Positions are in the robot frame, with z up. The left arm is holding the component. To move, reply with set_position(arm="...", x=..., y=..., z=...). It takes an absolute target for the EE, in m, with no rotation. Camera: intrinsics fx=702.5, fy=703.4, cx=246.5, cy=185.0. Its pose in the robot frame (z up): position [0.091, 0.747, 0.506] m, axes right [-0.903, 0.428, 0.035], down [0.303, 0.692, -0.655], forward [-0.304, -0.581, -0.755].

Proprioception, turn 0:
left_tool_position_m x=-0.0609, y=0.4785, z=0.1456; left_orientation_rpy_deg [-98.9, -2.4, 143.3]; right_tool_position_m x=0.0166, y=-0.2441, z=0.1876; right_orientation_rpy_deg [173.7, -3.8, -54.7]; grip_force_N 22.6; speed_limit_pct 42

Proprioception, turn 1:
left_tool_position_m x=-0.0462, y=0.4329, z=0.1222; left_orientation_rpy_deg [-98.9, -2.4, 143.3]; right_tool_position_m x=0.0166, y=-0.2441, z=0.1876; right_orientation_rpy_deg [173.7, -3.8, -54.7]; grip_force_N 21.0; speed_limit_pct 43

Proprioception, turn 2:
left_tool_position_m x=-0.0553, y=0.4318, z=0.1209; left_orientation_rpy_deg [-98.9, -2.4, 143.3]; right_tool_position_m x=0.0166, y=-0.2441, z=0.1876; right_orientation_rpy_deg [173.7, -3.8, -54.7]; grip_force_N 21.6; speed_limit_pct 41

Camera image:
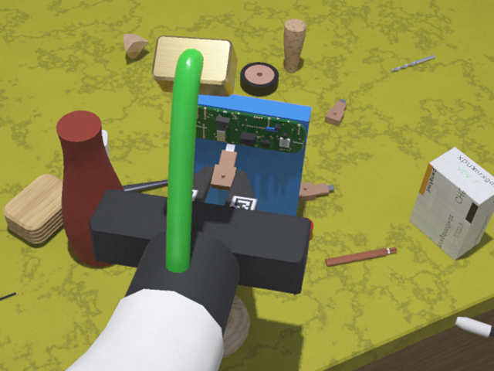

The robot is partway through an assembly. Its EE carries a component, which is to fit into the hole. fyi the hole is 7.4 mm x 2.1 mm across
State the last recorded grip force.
21.6 N

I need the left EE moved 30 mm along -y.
set_position(arm="left", x=-0.0553, y=0.4018, z=0.1209)

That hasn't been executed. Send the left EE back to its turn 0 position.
set_position(arm="left", x=-0.0609, y=0.4785, z=0.1456)
